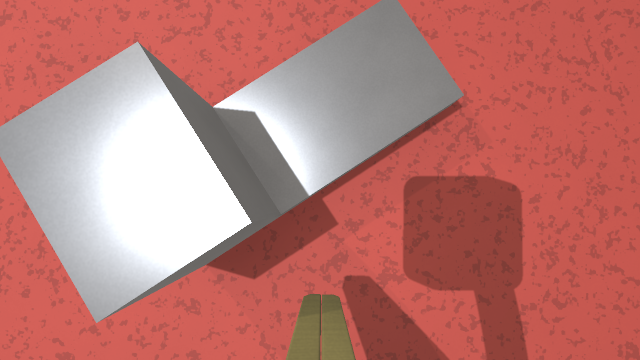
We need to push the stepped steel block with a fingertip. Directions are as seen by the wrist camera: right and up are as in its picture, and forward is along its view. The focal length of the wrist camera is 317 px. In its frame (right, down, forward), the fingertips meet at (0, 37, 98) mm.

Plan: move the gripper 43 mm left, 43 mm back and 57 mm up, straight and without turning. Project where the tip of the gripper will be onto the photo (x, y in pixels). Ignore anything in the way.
(75, 69)

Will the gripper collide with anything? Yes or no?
Yes

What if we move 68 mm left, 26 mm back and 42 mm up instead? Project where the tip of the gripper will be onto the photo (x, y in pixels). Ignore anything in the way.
(19, 159)

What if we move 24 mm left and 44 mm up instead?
(242, 159)
